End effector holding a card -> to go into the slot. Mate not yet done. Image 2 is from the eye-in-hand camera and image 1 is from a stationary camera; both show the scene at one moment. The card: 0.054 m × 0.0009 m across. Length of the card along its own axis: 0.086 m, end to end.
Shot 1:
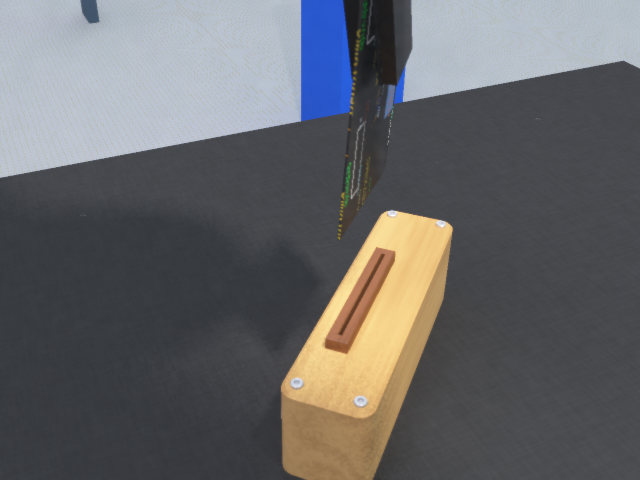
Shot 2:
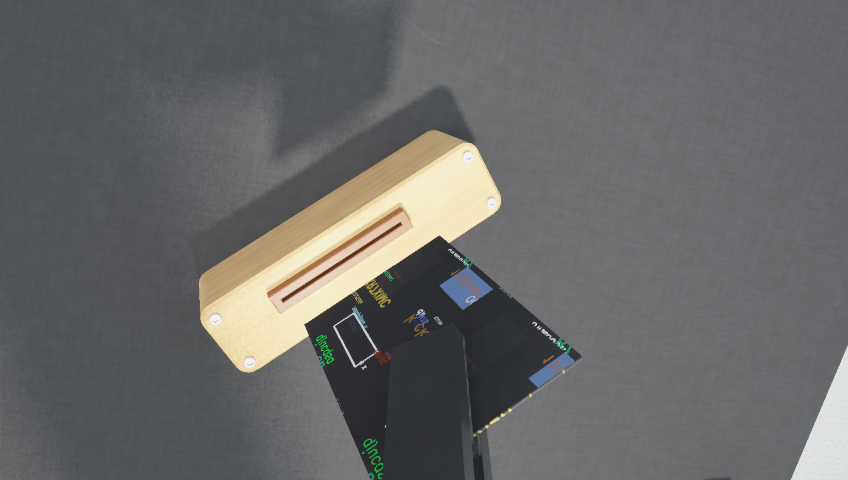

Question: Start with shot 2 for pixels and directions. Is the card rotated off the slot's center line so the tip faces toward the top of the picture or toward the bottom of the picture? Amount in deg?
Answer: 3° up

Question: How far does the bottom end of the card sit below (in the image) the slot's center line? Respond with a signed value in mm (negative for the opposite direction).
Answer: -5.4

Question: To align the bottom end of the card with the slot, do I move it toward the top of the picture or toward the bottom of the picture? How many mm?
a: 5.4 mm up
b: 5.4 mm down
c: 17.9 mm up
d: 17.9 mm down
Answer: b

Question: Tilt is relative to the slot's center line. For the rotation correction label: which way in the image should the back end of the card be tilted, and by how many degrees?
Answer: Left, 2°

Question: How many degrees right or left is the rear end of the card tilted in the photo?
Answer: 2° right.
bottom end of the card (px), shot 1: (363, 202)
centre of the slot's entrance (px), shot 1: (363, 290)
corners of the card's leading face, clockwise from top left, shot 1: (382, 170), (384, 171), (341, 239), (338, 238)
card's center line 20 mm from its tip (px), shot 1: (368, 154)
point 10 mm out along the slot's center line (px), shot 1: (364, 270)
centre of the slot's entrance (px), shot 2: (342, 261)
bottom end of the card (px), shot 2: (373, 279)
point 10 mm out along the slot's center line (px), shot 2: (348, 270)
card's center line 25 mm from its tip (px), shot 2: (396, 311)
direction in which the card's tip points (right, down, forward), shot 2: [-0.35, -0.32, 0.88]
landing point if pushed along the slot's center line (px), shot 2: (349, 247)
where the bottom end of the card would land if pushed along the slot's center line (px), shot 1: (358, 281)
